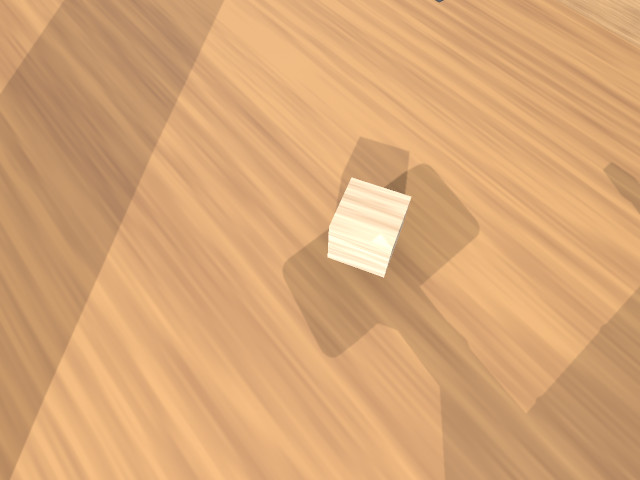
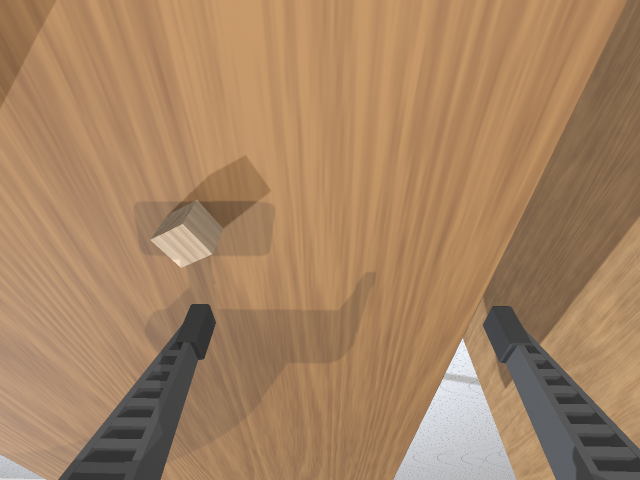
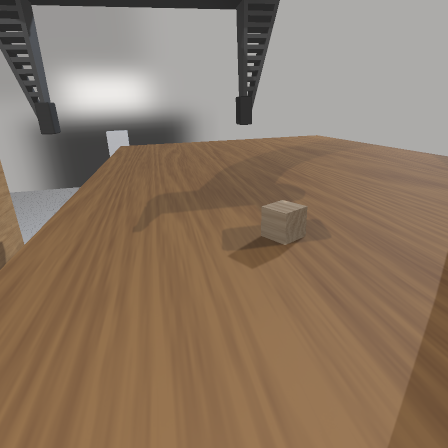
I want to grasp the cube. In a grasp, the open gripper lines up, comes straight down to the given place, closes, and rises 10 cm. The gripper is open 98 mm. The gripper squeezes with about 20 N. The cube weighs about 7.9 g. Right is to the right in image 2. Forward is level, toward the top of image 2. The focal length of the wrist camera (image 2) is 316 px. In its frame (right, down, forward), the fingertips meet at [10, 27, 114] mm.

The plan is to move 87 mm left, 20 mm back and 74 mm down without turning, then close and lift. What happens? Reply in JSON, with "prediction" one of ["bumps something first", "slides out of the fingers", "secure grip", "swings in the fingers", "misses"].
{"prediction": "secure grip"}
